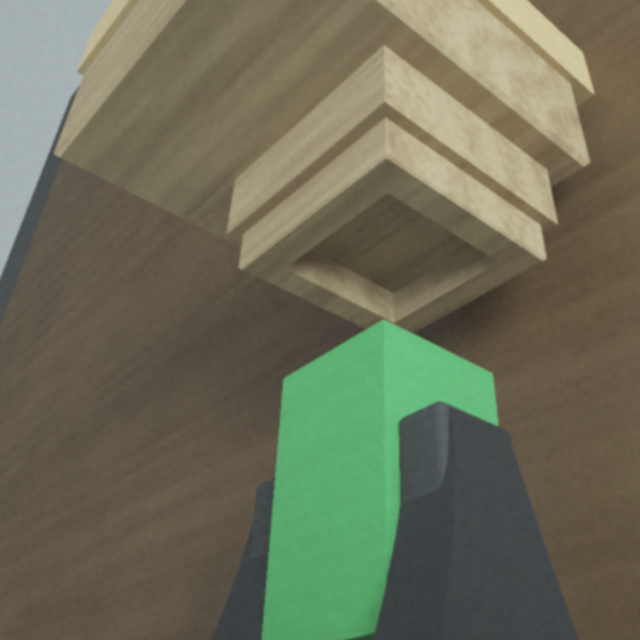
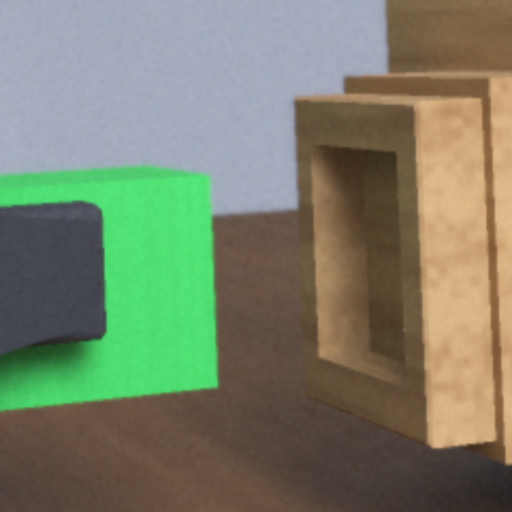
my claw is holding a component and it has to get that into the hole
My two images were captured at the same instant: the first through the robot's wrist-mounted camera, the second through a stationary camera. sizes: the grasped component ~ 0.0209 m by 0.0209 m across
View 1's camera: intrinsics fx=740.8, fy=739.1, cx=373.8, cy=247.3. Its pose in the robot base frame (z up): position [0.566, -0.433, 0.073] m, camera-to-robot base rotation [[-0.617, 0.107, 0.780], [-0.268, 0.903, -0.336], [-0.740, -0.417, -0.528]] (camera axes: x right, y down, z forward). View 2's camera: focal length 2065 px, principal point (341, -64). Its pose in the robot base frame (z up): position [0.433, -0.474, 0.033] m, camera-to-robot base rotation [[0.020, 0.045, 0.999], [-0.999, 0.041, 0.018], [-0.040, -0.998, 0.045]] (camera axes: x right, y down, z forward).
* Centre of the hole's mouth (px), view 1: (391, 265)
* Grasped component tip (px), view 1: (387, 375)
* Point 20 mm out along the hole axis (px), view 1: (393, 378)
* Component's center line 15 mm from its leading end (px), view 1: (388, 479)
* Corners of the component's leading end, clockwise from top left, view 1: (283, 378), (383, 319), (492, 373), (390, 421)
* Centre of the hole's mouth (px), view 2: (355, 259)
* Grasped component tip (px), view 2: (181, 270)
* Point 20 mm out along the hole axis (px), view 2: (177, 274)
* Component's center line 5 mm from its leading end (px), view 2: (134, 274)
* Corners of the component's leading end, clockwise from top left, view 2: (147, 165), (209, 174), (217, 386), (154, 359)
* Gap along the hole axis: 19 mm
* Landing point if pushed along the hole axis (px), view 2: (352, 256)
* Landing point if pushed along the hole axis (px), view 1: (386, 267)
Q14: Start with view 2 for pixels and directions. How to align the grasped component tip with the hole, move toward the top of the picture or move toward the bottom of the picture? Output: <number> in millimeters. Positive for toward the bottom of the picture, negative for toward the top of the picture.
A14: 0
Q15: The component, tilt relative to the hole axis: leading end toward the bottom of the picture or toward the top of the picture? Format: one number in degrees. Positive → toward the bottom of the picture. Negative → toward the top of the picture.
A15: 0
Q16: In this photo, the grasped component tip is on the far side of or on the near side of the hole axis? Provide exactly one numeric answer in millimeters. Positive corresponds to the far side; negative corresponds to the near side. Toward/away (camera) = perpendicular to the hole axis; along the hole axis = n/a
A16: 1
